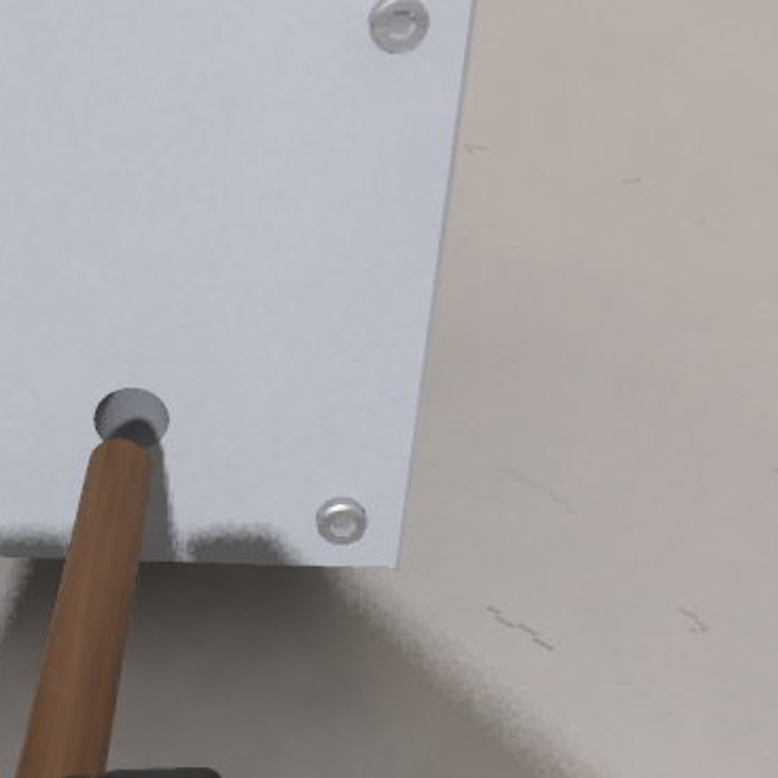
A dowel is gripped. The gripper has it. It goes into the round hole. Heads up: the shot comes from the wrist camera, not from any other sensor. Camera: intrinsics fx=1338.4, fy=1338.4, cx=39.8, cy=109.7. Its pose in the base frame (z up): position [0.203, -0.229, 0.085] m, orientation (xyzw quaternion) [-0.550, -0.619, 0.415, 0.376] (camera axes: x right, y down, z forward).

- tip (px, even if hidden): (121, 462)
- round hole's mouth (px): (131, 419)
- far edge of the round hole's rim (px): (132, 451)
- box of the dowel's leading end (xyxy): [96, 440, 147, 484]
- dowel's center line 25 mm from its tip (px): (71, 720)
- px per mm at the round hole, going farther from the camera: 10.7
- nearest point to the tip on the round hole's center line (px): (133, 455)

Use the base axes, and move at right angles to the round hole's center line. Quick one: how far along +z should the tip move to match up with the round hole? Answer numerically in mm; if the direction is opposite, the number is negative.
0.7

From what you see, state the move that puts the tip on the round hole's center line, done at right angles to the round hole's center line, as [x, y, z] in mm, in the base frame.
[-0.1, 0.9, 0.7]

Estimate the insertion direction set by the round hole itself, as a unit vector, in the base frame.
[-1.00, -0.08, 0.00]

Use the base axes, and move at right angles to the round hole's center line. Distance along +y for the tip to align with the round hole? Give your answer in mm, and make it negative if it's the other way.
0.9

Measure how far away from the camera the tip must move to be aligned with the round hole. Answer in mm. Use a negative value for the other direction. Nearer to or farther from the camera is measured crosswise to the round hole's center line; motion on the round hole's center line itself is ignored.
-0.6

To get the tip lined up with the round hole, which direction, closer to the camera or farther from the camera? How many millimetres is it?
closer, 0.6 mm

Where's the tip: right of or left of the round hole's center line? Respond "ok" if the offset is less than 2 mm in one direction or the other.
ok

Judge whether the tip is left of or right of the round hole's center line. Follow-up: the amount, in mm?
left, 0.9 mm

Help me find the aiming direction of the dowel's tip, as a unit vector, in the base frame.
[-1.00, 0.06, 0.00]
